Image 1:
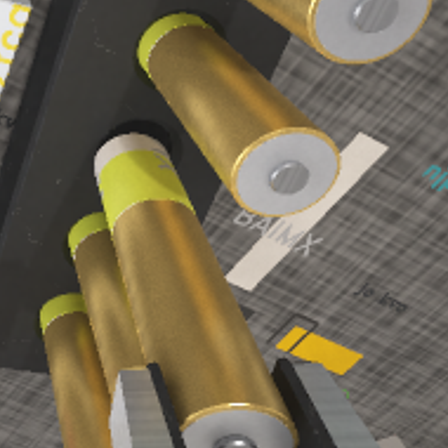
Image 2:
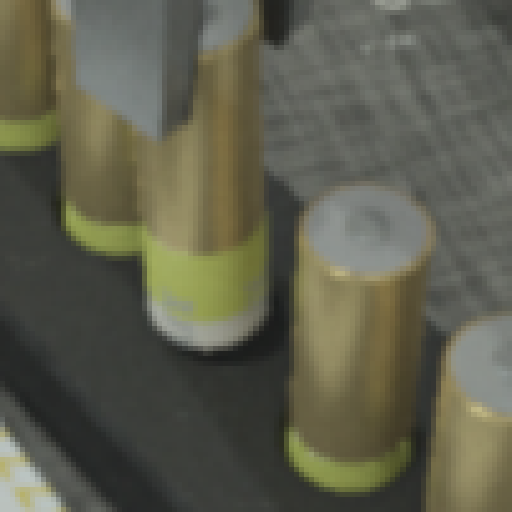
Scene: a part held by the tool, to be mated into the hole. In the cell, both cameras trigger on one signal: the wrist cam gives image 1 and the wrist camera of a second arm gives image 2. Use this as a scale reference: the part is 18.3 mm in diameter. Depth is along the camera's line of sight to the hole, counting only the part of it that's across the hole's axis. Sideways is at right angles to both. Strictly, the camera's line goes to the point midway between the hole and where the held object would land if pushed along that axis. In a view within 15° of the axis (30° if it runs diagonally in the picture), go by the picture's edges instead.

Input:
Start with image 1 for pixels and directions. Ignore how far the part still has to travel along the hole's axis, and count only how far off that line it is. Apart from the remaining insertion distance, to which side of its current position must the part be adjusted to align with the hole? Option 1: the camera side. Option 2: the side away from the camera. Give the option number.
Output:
2

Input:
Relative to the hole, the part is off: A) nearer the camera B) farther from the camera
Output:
A

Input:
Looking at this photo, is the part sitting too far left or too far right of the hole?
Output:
It's sitting too far left.

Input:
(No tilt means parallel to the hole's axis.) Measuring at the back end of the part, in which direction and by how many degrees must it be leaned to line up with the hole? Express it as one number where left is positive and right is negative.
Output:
-4°

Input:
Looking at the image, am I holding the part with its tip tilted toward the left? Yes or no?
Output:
No
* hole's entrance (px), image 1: [138, 155]
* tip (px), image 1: [130, 163]
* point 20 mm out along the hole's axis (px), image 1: [167, 209]
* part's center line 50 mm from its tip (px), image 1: [198, 351]
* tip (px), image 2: [208, 302]
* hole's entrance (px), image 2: [230, 313]
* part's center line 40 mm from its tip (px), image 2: [198, 133]
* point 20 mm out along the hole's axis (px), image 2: [231, 228]
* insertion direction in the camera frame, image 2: [-0.08, 0.68, 0.73]
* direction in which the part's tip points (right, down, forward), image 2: [-0.05, 0.63, 0.77]
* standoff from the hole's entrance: 5.0 mm
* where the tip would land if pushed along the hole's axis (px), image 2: [208, 323]
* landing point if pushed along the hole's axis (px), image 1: [124, 151]

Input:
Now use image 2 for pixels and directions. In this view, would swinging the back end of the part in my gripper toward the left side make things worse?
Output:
Yes

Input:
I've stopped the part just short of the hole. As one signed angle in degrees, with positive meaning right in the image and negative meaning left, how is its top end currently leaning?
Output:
-2°
